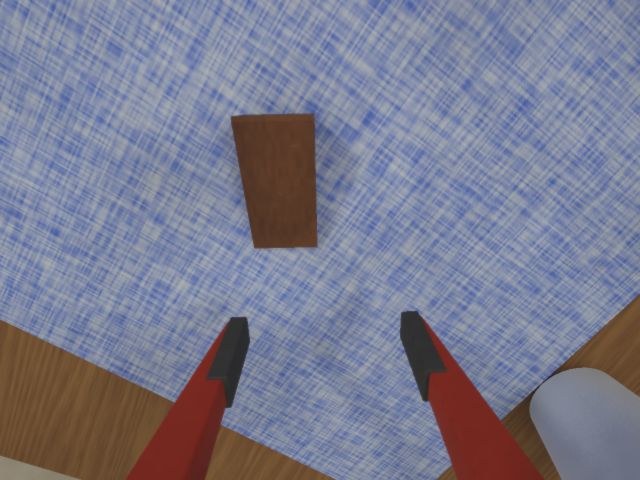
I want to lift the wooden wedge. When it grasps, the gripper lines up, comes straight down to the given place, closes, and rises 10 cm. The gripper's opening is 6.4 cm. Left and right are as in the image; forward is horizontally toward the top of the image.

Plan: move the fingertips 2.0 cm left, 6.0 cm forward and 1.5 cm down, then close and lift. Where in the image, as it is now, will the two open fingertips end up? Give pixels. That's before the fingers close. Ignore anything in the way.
[195, 180] and [353, 175]

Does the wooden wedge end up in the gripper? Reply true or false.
false
